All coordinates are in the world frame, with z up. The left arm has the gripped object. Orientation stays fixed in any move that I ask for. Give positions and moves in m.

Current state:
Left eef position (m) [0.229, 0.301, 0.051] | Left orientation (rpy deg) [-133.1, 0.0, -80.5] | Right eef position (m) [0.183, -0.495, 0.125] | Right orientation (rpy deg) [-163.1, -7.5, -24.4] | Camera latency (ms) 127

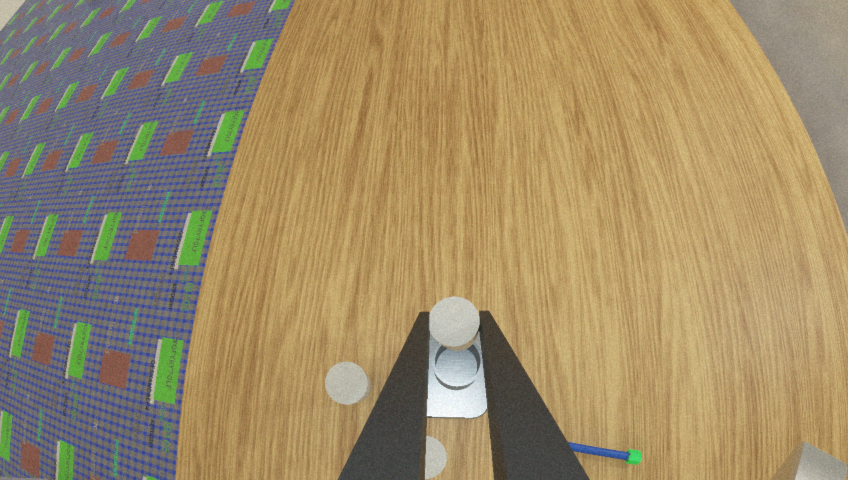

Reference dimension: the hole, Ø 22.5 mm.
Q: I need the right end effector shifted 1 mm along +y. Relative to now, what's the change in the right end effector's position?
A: [0.000, 0.001, 0.000]
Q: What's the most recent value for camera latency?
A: 127 ms
